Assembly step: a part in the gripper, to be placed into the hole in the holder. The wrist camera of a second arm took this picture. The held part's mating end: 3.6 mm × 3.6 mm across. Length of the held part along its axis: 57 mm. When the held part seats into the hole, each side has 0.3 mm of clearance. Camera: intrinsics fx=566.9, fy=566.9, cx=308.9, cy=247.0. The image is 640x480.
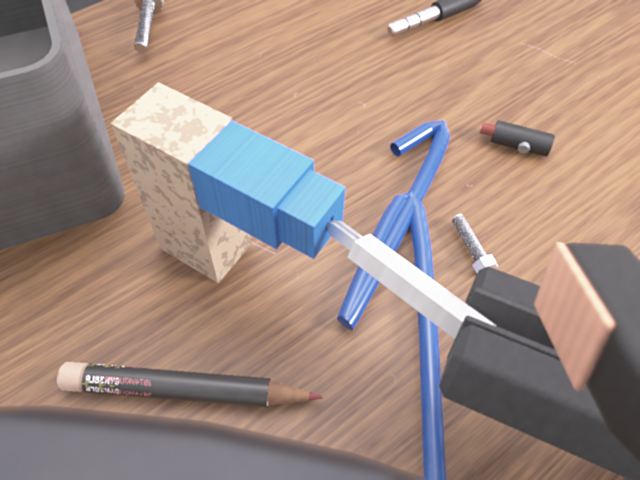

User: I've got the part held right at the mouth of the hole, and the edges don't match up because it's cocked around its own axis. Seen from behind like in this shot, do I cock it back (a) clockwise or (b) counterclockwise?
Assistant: b
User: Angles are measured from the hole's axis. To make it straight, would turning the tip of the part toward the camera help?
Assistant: Yes
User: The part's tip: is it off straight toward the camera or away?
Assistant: Away, by 6°.
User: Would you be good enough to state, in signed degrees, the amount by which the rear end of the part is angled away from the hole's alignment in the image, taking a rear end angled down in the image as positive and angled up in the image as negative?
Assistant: +9°
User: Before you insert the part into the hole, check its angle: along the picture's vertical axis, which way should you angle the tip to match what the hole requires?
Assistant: Down
